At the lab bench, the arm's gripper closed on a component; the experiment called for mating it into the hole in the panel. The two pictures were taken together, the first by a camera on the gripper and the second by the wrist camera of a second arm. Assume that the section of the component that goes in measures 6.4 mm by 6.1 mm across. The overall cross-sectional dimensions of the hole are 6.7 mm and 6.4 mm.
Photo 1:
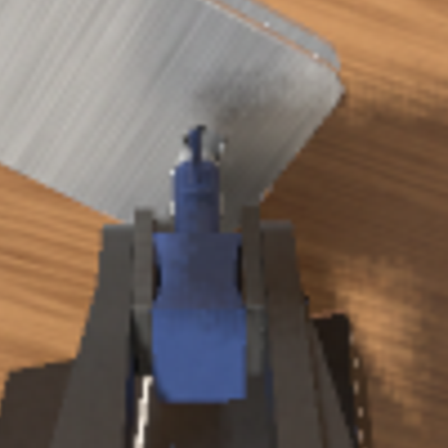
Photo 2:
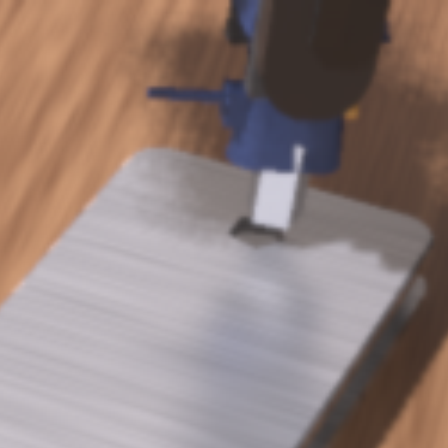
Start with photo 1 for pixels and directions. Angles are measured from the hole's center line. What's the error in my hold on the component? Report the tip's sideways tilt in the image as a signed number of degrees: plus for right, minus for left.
-4°
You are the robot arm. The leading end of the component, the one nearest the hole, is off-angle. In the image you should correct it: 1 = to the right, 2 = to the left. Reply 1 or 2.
1
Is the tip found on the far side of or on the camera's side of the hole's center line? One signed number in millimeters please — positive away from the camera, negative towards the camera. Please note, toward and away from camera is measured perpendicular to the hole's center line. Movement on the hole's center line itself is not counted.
1.4
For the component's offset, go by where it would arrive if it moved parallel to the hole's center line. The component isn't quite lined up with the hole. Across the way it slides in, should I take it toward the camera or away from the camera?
toward
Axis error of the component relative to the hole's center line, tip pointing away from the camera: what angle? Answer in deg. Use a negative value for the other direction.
-4
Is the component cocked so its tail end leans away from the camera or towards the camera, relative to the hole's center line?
away
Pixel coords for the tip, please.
(196, 164)
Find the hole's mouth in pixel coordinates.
(203, 145)
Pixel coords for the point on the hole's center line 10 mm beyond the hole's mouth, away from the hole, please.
(199, 187)
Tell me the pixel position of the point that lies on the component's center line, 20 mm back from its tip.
(197, 264)
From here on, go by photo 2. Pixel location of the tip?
(272, 215)
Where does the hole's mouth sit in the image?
(257, 231)
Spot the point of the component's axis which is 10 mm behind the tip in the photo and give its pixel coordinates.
(288, 130)
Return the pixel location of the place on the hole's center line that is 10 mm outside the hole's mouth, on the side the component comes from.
(266, 151)
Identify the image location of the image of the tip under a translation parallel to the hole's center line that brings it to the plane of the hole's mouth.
(270, 235)
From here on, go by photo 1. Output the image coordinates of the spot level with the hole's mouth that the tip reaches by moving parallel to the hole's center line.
(197, 153)
